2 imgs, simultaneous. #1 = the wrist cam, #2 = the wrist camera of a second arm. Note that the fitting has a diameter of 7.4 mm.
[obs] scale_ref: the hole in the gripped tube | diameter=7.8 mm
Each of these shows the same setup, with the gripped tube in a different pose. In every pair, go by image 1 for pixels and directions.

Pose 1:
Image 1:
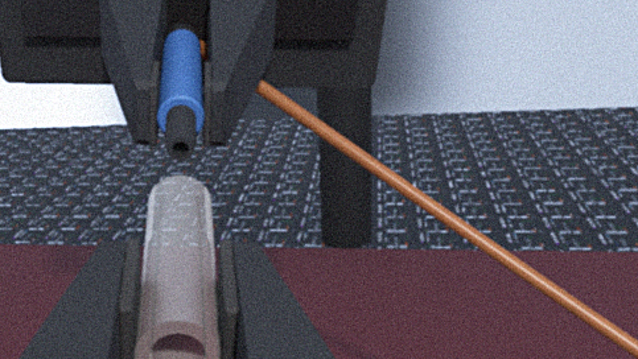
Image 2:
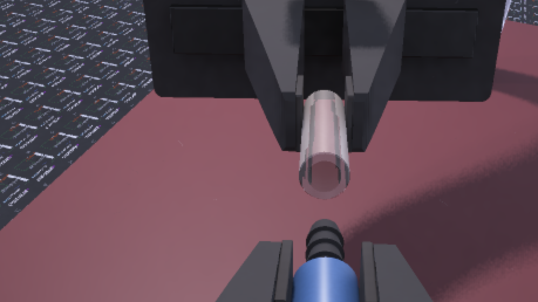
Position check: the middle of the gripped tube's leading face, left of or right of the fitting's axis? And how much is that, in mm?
0.0 mm
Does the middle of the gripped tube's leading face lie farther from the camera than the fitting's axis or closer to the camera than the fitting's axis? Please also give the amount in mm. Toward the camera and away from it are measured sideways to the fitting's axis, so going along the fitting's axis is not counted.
0.0 mm
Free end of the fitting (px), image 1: [180, 149]

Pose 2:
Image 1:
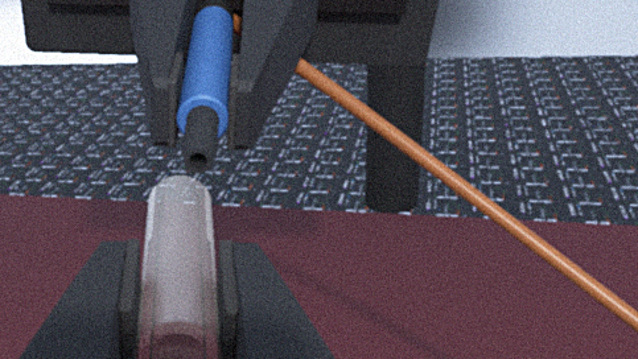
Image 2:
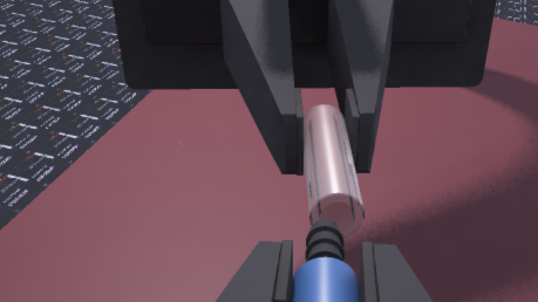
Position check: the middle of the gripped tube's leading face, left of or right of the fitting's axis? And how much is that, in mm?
Left, 2.5 mm
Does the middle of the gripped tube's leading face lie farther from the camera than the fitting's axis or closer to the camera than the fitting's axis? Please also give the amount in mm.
Farther, 3.1 mm
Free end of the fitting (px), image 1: [198, 161]
